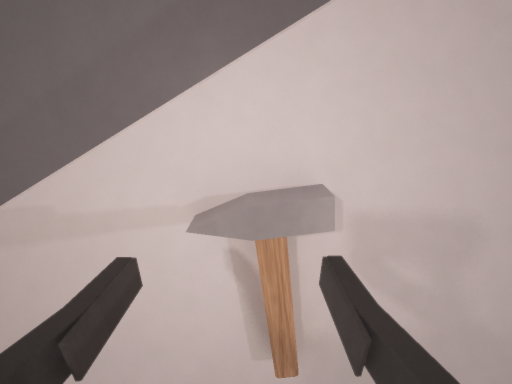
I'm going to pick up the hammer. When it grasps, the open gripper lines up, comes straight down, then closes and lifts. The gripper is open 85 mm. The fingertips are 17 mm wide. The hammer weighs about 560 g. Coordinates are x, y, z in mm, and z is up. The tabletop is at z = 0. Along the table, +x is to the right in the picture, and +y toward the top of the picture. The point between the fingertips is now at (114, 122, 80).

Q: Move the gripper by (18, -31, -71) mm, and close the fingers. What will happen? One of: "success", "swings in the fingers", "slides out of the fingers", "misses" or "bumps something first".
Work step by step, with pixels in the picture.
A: Open fingertips: (212, 241) and (312, 240)
Their height above the table: 9 mm
Way in: clear.
The fingers overlap it by 12 mm from their tips.
Width at the pads: 24 mm
Once gripped, the pads press on it head-on.
Weight: about 560 g
Center of mass: (273, 224), 19 mm horizontally from the middle of where it's gripped
The pads can hold that.
Answer: success

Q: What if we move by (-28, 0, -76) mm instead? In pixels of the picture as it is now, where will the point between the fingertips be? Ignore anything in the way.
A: (205, 205)

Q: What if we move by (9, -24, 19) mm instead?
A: (249, 348)

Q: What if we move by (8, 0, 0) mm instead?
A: (246, 270)

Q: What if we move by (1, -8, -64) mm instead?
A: (240, 220)
